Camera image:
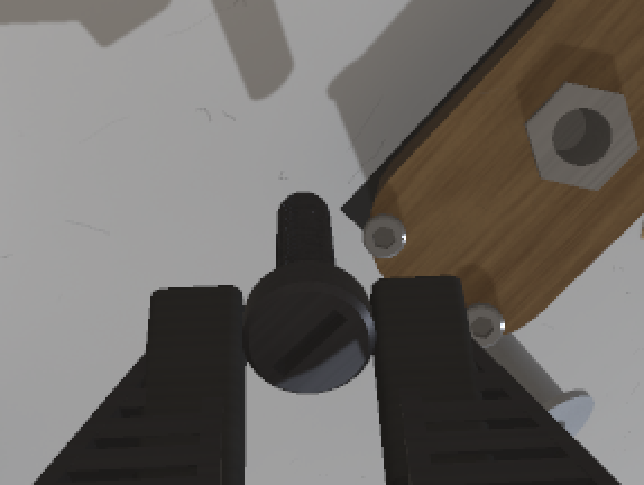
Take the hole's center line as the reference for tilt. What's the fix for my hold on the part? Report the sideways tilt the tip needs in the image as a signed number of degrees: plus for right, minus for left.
8°

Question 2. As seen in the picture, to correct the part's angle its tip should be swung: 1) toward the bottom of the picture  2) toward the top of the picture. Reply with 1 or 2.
1

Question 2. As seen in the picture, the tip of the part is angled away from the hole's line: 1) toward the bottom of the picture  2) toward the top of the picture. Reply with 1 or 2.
2

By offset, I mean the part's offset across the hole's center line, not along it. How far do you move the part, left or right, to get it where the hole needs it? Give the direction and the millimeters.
41.0 mm right

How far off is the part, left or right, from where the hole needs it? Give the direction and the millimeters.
41.0 mm left

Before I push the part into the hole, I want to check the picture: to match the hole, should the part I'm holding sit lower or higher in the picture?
higher
